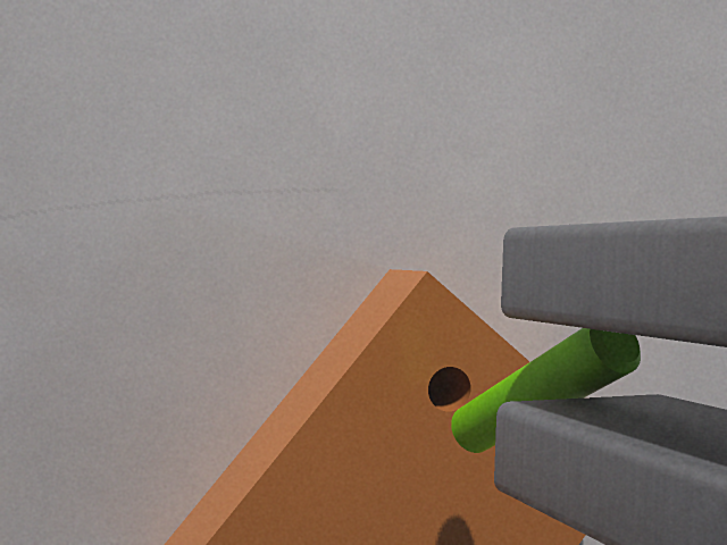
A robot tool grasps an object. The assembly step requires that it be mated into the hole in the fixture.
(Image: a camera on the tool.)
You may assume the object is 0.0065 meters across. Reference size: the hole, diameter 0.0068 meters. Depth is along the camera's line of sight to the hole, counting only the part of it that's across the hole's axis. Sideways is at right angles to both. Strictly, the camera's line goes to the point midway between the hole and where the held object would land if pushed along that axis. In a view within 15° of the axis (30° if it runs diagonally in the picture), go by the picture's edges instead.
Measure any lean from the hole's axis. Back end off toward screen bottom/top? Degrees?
Toward screen top, 32°
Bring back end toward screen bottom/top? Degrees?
Toward screen bottom, 32°
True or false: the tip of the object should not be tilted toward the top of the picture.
False
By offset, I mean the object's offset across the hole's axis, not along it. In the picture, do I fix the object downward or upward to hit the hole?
Fix it upward in the picture.
